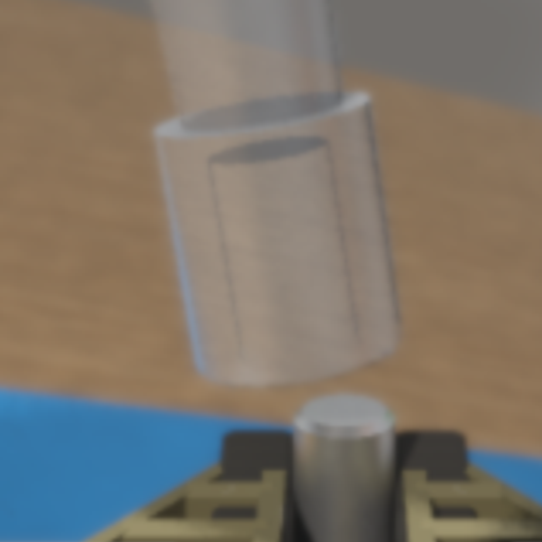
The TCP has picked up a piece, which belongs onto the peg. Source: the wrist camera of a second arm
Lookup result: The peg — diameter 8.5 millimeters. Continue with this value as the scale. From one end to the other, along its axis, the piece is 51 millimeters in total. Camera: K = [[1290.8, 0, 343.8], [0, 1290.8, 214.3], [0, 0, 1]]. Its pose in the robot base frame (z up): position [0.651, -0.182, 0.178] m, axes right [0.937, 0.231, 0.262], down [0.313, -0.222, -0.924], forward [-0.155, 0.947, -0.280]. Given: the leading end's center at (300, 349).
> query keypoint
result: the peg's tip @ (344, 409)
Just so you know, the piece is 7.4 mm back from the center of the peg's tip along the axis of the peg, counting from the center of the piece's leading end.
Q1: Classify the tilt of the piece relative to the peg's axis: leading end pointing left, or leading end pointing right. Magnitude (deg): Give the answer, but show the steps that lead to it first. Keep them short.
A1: Leading end at (300, 349)
20 mm back along its center line: (258, 92)
If it were straight, that would be at (298, 89)
The difference has a component of 39.6 px left
At about 13.7 px/mm, that's 39.6 / 13.7 = 2.9 mm
Its tail end leans asin(2.9 / 20) = 8° that way, so its leading end points right
=> 8° right
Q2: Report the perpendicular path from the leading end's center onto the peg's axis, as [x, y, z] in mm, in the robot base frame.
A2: [1.7, 6.9, 0.5]
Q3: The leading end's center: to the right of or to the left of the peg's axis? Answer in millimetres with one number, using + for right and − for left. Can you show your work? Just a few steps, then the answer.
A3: Leading end at (300, 349), peg at (344, 409)
Gap along the axis ≈ 7.4 mm
Pushed straight on, it lands at (301, 440)
Its miss has a component of 43.0 px left
Scale that way ≈ 12.46 px/mm
Offset = 43.0 / 12.46 = 3.5 mm
=> -3.5
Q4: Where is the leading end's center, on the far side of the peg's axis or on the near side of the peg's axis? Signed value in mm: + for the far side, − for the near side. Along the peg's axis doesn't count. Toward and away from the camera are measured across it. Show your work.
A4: Leading end at (300, 349), peg at (344, 409)
Gap along the axis ≈ 7.4 mm
Pushed straight on, it lands at (301, 440)
Its miss has a component of 30.1 px to the near side
Scale that way ≈ 4.81 px/mm
Offset = 30.1 / 4.81 = 6.3 mm
=> -6.3
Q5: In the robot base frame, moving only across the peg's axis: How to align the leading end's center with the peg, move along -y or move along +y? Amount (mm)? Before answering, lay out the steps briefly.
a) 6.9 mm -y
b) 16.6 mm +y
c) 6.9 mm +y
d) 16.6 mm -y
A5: Move right ≈ 3.5 mm, along [0.93, 0.25, 0.26]
Move to the far side ≈ 6.2 mm, along [-0.24, 0.97, -0.07]
y: 3.5 × 0.25 + 6.2 × 0.97 = 6.9 mm
=> c
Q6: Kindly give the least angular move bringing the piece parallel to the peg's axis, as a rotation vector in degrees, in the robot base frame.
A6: [-2, 8, -1]
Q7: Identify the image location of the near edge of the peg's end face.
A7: (345, 426)
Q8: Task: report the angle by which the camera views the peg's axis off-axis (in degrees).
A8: 68
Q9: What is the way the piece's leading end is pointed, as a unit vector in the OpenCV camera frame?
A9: [0.14, 0.96, 0.23]
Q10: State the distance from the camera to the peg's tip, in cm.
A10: 10.8 cm
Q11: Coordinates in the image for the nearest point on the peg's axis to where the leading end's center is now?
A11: (344, 323)
